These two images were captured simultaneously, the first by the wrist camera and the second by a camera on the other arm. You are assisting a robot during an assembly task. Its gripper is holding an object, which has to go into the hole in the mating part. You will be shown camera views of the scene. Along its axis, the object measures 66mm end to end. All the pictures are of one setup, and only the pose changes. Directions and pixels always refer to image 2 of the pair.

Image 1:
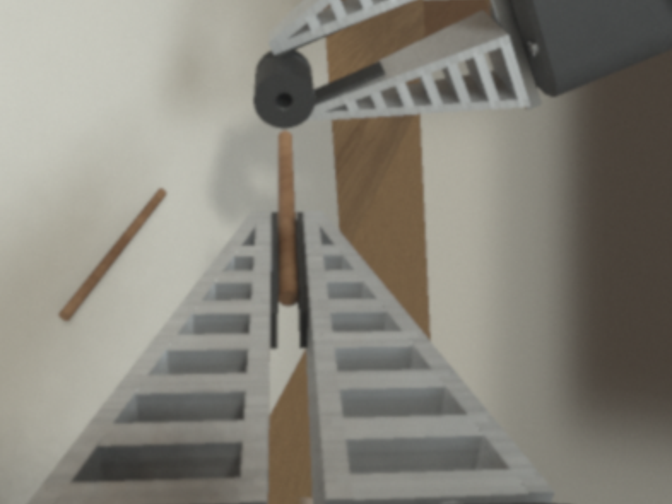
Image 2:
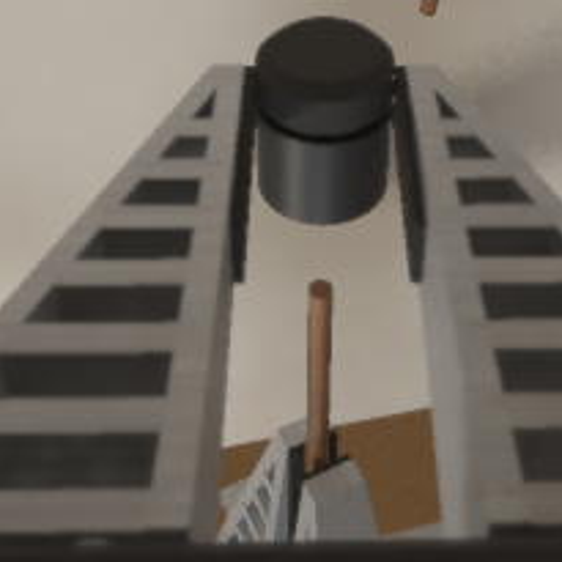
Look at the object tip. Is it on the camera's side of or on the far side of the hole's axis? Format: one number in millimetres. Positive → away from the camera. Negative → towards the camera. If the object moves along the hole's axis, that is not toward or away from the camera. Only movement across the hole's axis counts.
0.0
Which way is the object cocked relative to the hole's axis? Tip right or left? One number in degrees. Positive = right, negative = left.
0.0
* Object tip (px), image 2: [320, 289]
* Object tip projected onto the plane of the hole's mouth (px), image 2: [322, 178]

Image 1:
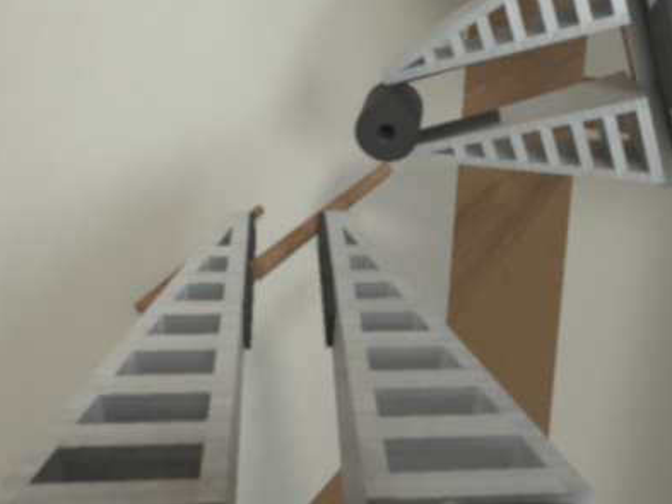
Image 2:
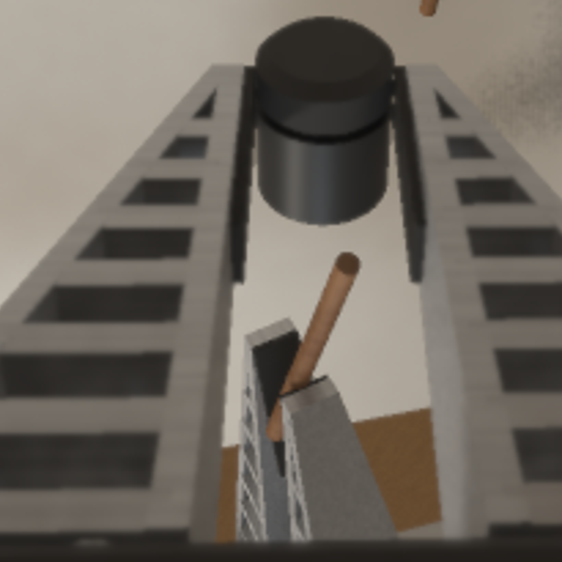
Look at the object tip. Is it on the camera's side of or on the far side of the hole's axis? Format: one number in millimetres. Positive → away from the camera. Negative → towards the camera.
-0.6
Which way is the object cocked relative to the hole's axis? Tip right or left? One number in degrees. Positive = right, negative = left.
11.4
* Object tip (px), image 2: [348, 263]
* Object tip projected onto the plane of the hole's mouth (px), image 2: [351, 181]

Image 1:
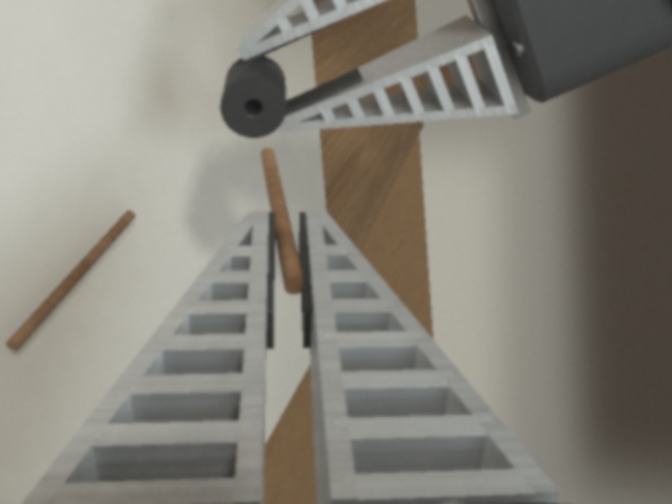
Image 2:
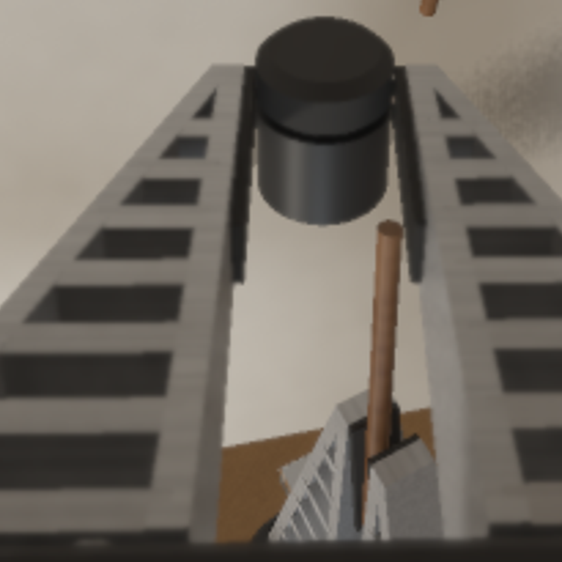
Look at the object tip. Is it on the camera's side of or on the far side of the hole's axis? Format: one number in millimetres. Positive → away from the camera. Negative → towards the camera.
1.1
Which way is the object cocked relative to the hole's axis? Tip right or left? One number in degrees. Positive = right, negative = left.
0.0
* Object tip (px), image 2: [390, 228]
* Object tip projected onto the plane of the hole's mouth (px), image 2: [393, 176]

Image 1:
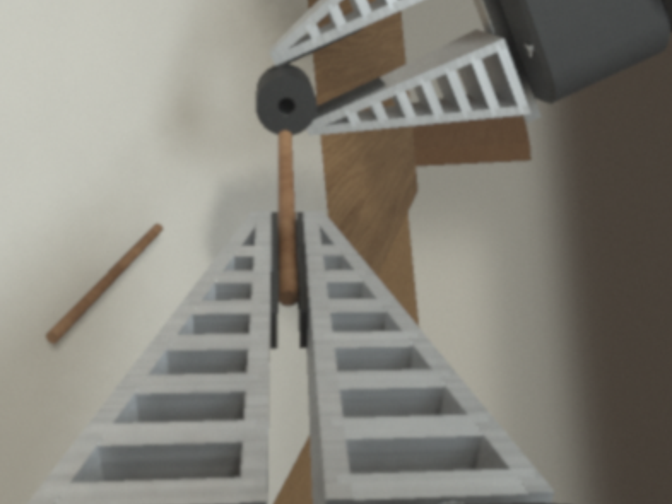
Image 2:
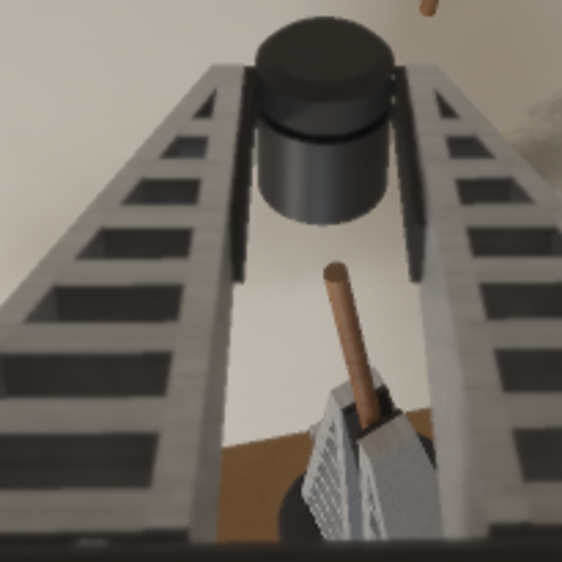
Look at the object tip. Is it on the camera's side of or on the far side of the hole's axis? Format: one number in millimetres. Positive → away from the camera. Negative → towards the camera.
2.6
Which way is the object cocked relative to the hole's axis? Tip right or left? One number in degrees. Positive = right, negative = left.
-9.8
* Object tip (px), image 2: [335, 272]
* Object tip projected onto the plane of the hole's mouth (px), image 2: [338, 166]
